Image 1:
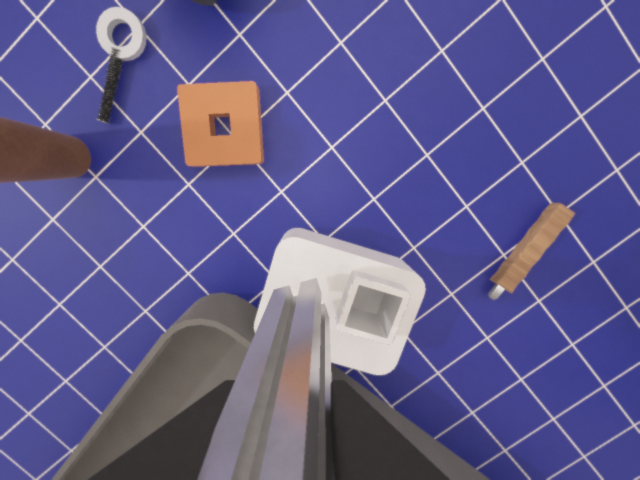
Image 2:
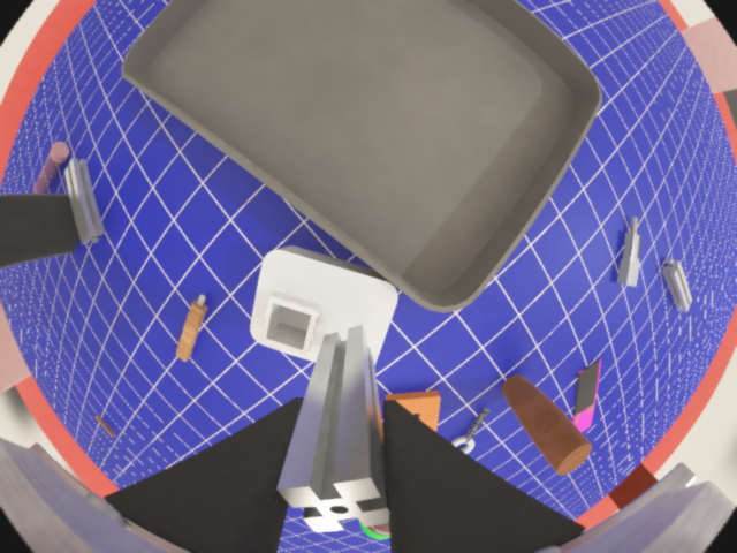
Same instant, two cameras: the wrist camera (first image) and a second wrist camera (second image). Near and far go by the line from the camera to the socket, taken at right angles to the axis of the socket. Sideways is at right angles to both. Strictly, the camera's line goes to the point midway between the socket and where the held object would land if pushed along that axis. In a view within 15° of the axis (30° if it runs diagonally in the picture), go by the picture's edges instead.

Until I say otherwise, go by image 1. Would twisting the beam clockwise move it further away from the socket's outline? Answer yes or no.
No
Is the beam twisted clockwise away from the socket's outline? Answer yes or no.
No
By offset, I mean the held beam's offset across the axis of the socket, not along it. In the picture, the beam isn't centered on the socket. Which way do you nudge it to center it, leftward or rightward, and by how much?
Rightward, 24.0 mm
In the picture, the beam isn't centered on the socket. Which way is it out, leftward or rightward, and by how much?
Leftward, 24.0 mm
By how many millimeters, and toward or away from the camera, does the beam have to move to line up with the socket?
10.0 mm away from the camera.
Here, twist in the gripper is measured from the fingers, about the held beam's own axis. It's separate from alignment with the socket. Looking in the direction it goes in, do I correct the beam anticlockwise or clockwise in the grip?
clockwise
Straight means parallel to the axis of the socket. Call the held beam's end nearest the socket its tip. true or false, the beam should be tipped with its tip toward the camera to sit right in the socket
false
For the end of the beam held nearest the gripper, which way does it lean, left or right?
left
